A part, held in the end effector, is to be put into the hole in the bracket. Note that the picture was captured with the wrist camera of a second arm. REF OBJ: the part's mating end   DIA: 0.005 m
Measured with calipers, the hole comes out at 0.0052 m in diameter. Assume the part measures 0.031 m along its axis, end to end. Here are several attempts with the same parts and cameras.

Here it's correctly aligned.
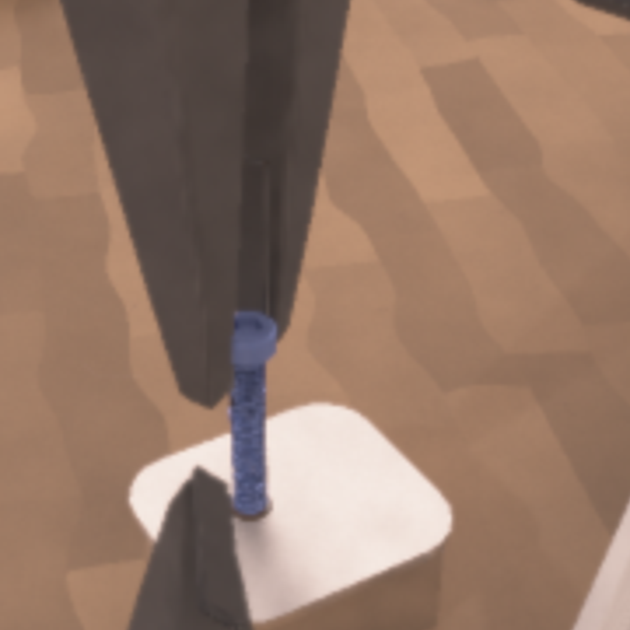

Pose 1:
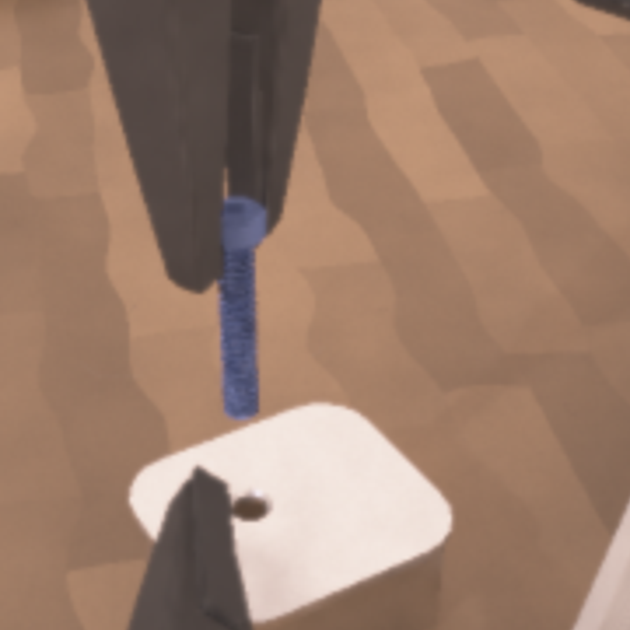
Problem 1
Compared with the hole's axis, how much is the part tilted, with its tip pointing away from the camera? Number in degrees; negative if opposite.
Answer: -4
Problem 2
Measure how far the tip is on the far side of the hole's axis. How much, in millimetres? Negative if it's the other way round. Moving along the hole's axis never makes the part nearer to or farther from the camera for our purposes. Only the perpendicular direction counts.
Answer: 2.7
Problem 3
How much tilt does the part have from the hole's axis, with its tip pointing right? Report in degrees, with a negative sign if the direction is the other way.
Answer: 0
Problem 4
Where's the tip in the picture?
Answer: (241, 409)
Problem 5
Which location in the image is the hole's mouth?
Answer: (250, 505)
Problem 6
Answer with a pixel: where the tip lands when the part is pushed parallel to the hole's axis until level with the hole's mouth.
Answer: (243, 491)
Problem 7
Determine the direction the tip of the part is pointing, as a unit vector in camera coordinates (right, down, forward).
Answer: [0.06, 0.87, 0.48]
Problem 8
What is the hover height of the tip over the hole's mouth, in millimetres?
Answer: 15.1 mm

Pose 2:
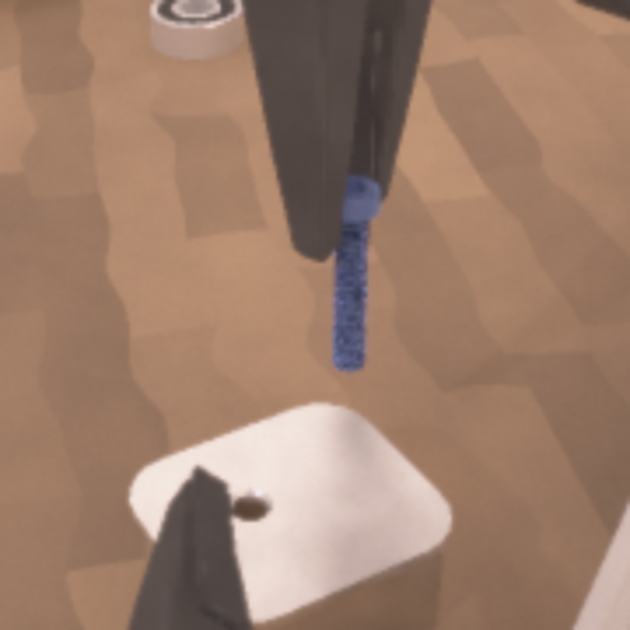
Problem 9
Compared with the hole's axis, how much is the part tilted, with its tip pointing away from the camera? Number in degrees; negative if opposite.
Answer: -1
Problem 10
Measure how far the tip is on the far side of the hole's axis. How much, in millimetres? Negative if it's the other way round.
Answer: 24.3
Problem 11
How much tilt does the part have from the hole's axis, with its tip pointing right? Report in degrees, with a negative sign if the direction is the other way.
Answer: 0
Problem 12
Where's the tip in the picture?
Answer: (348, 362)
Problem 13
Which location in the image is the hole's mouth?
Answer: (250, 505)
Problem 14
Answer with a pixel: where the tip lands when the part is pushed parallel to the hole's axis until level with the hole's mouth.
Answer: (347, 395)
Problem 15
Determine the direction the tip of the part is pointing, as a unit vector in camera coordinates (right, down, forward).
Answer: [0.06, 0.84, 0.53]
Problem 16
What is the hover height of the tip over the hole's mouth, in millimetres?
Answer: 6.3 mm

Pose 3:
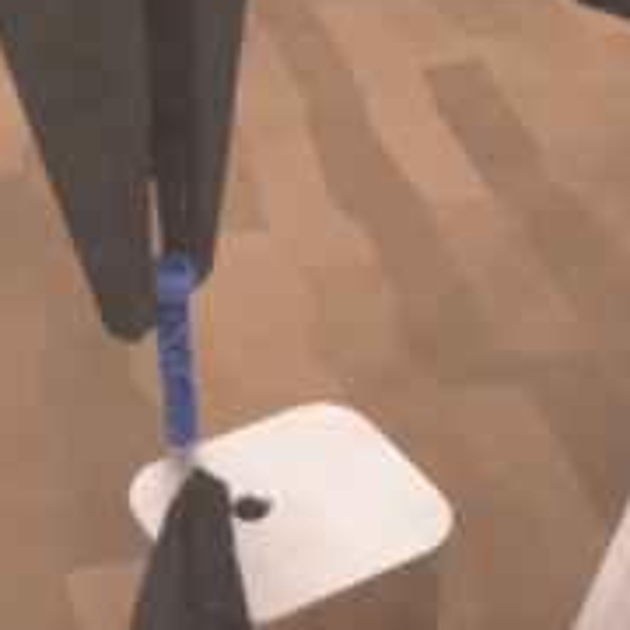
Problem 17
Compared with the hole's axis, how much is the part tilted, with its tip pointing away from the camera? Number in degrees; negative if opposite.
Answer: -1
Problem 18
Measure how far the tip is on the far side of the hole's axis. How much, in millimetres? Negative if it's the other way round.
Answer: 13.7
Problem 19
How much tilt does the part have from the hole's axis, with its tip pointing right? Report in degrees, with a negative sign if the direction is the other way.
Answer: 1
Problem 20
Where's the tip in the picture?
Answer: (182, 438)
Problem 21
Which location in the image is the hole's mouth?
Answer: (250, 505)
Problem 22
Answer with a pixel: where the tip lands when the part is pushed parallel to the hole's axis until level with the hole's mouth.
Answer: (182, 441)
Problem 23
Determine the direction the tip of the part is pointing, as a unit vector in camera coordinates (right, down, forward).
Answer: [0.08, 0.84, 0.54]
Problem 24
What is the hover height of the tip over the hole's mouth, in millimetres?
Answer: 0.6 mm

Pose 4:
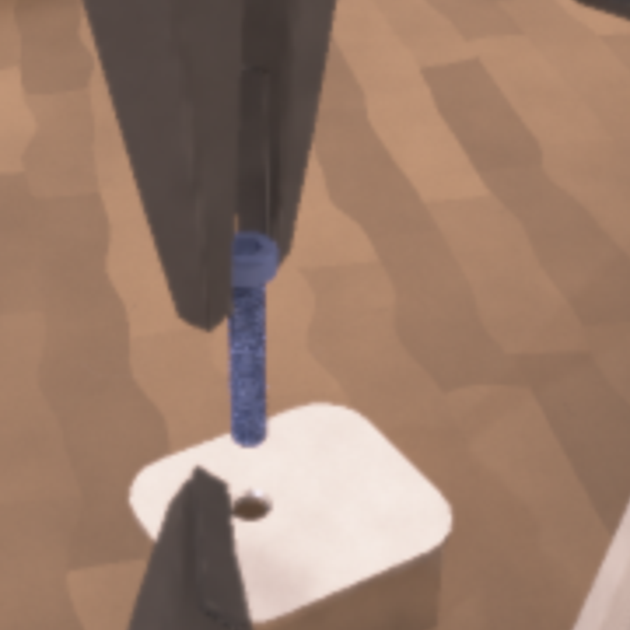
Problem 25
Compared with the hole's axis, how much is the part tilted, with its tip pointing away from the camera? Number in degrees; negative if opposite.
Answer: 0
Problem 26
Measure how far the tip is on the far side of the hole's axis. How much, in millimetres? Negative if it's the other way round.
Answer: 0.0
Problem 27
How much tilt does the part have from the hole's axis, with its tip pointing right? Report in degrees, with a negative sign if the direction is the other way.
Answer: 0
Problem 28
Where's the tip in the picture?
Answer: (249, 437)
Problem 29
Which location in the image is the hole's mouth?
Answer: (250, 505)
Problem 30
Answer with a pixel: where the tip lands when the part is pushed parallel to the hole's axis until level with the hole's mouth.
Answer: (250, 505)
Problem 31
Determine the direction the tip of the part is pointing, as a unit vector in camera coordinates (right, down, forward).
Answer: [0.05, 0.84, 0.54]
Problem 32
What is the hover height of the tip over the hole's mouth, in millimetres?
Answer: 12.5 mm

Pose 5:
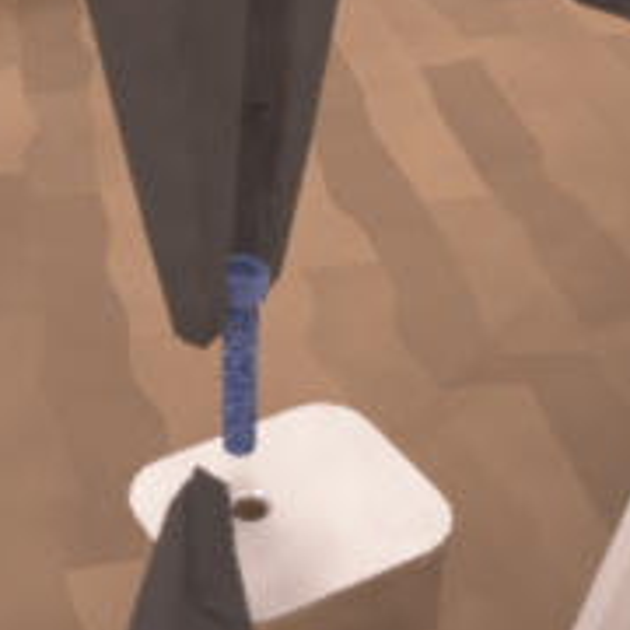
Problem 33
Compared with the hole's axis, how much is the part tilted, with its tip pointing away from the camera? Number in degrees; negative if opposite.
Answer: 0
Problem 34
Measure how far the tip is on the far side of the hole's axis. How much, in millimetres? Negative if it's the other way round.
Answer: 7.1
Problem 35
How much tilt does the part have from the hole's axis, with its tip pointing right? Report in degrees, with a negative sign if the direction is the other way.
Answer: -1
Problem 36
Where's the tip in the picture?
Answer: (239, 446)
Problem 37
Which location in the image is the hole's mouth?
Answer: (250, 505)
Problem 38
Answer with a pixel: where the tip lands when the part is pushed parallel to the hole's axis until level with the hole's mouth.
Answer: (240, 470)
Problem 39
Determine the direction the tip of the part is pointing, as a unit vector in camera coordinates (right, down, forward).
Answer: [0.03, 0.84, 0.55]
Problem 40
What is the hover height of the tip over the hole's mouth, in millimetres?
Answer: 4.5 mm

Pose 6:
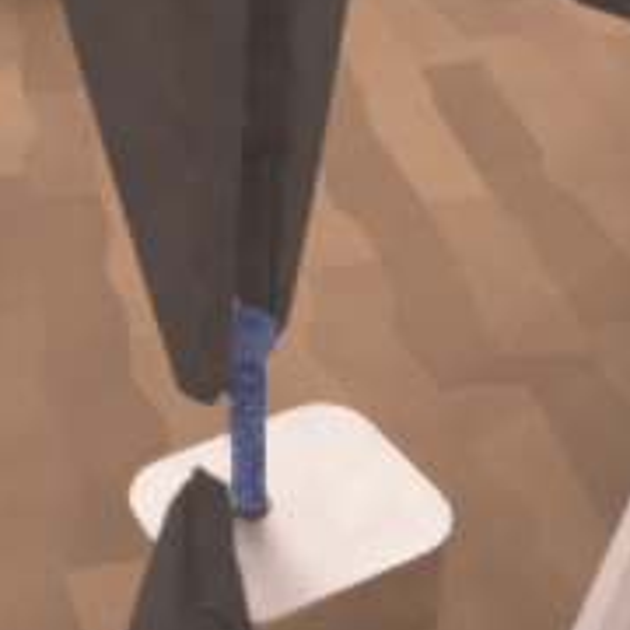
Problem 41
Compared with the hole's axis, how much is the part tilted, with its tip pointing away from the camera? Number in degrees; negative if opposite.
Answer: 0
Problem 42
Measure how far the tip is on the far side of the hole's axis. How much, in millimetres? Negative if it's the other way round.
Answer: -0.1
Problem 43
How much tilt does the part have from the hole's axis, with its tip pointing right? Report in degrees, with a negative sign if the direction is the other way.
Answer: 0
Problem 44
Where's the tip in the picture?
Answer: (249, 499)
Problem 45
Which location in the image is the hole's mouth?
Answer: (250, 505)
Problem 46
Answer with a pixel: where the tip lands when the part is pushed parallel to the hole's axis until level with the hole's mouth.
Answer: (249, 505)
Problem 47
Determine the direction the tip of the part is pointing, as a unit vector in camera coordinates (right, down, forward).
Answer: [0.06, 0.83, 0.55]
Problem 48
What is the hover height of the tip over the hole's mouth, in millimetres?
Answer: 1.2 mm

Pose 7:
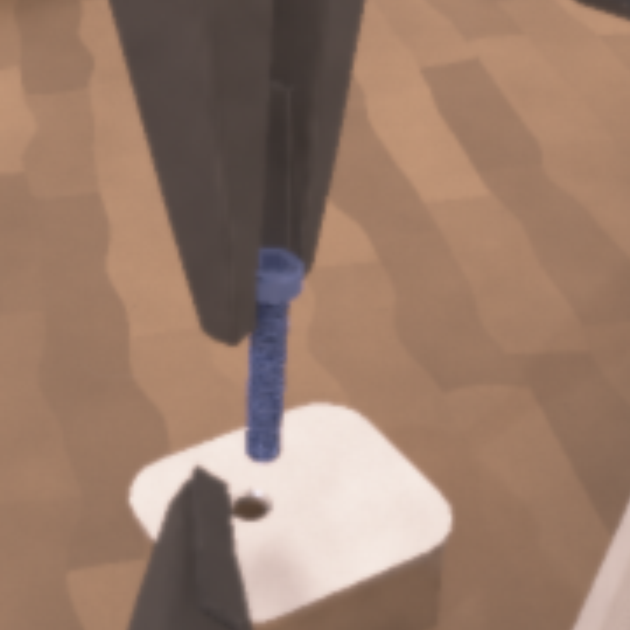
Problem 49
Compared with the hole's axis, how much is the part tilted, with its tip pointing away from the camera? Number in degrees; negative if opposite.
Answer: -1
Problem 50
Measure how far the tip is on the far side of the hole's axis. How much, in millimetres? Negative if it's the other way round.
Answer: -1.0
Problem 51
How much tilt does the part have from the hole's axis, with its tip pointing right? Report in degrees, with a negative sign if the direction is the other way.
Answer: -3
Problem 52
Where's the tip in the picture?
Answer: (262, 452)
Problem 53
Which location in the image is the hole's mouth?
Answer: (250, 505)
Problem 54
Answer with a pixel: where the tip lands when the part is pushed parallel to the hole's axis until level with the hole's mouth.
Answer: (263, 510)
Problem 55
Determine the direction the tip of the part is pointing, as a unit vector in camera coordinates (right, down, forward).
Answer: [0.00, 0.84, 0.54]
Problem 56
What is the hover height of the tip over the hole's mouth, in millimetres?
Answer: 10.6 mm
